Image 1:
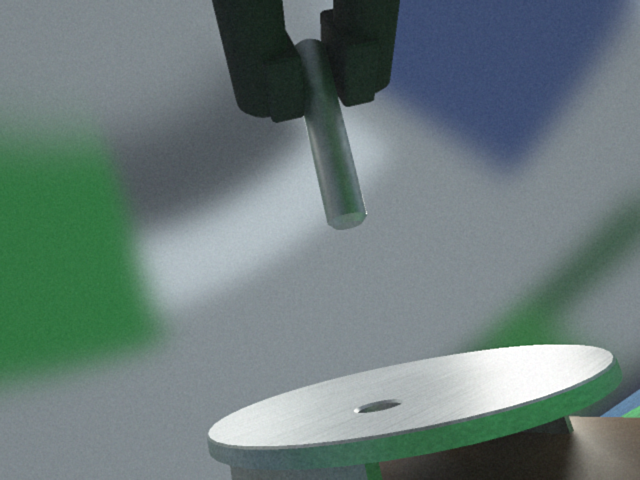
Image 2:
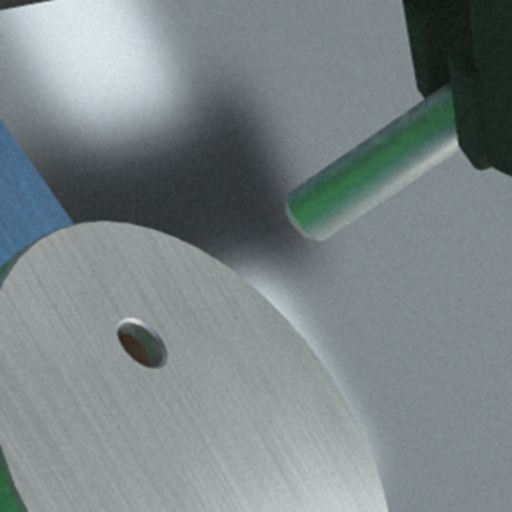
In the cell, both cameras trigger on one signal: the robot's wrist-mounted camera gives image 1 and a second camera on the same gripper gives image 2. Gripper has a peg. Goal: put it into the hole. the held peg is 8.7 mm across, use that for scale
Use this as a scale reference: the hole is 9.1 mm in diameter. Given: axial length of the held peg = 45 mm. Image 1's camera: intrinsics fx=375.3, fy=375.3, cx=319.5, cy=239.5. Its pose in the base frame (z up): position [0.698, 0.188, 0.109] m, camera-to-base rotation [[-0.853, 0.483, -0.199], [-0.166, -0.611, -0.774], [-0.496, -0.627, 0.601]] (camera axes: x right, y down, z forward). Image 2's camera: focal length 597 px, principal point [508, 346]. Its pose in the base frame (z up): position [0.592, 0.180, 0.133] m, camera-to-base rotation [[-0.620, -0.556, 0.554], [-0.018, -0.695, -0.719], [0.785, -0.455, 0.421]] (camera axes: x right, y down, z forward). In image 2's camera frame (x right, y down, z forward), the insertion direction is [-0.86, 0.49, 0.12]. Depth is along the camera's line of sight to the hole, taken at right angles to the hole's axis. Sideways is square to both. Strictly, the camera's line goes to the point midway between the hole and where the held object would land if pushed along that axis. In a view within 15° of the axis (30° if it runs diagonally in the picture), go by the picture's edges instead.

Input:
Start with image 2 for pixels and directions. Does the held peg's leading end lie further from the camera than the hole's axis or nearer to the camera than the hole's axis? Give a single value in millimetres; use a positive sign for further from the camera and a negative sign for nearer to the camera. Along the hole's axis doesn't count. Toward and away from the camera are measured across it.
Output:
-4

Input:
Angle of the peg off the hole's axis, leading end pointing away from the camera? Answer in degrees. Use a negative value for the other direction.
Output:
1
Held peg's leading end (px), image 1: [348, 225]
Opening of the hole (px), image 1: [378, 405]
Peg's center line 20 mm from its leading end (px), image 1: [328, 141]
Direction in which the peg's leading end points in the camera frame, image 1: [0.20, 0.95, -0.22]
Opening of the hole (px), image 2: [143, 343]
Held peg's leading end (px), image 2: [298, 222]
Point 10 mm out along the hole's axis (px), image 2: [189, 314]
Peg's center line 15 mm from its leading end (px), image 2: [376, 169]
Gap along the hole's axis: 37 mm
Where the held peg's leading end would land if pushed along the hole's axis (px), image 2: [115, 336]
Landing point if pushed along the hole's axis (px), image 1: [392, 408]

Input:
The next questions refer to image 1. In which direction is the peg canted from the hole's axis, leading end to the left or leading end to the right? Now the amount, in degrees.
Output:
0 deg

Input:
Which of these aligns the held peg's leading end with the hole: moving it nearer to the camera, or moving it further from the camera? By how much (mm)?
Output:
5 mm further
